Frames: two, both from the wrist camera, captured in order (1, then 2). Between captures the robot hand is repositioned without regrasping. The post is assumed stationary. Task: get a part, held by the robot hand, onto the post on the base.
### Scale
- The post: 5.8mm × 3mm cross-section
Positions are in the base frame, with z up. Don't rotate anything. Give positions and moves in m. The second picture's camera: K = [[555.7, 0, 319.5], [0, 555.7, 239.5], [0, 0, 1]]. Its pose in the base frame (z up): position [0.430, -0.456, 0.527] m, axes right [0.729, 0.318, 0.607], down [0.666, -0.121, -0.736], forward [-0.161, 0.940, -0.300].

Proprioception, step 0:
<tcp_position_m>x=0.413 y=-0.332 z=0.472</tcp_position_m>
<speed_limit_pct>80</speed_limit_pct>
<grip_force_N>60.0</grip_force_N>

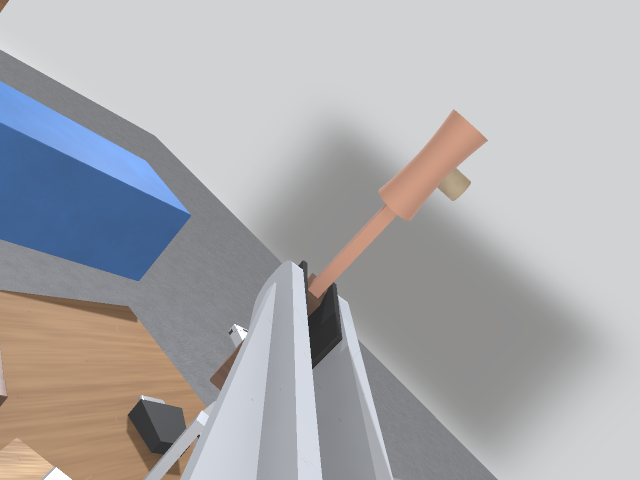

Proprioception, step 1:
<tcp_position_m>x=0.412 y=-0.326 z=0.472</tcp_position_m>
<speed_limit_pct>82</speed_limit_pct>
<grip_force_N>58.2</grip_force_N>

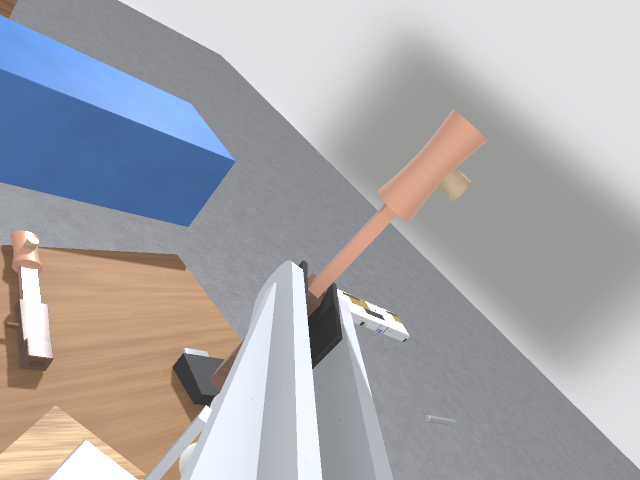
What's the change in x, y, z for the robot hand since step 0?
x=-0.001 y=0.006 z=0.000

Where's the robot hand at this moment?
x=0.412 y=-0.326 z=0.472

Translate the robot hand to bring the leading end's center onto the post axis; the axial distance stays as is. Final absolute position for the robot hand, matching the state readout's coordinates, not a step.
x=0.413 y=-0.326 z=0.472
